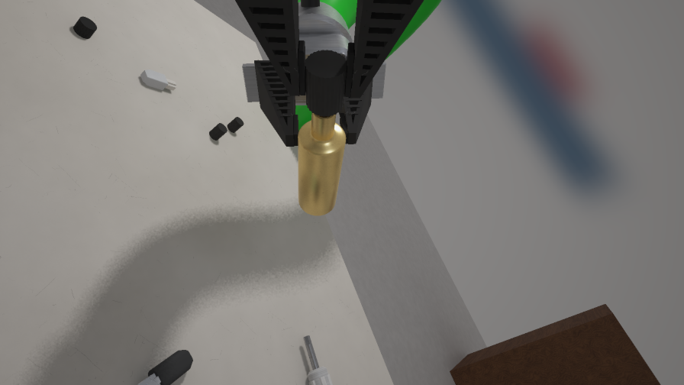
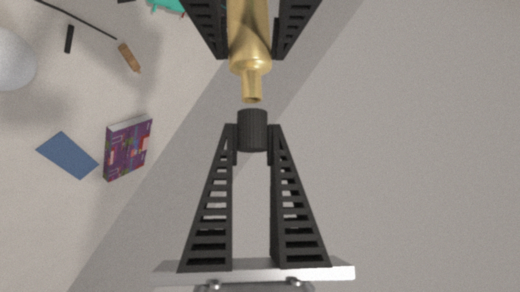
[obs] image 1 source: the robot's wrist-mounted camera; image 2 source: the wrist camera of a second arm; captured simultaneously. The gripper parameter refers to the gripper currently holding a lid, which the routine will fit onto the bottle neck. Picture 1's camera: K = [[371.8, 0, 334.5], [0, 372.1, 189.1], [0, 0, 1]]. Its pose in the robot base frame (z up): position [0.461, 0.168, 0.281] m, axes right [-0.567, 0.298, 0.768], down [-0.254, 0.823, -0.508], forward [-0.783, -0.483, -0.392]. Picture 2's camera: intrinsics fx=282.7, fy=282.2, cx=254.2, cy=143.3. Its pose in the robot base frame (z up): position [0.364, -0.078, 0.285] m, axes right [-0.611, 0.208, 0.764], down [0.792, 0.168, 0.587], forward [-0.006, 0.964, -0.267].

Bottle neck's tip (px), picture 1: [324, 110]
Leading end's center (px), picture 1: [325, 102]
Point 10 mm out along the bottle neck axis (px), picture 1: [325, 92]
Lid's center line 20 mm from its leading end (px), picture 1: [326, 63]
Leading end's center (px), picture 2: [252, 112]
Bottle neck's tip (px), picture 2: [251, 100]
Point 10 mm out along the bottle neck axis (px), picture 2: [252, 118]
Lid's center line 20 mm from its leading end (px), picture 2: [252, 150]
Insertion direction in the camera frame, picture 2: [-0.05, -0.98, 0.18]
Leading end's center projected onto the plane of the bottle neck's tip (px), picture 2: [251, 101]
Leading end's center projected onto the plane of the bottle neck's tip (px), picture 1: [324, 112]
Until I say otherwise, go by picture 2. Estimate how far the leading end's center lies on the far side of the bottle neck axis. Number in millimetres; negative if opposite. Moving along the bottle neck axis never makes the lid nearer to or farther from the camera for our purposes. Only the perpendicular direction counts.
1.6
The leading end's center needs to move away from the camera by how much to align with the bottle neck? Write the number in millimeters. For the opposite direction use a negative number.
-1.6
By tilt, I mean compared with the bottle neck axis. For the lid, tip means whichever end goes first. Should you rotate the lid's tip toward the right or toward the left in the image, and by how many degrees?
Toward the left, 2°
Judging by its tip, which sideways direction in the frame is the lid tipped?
Right
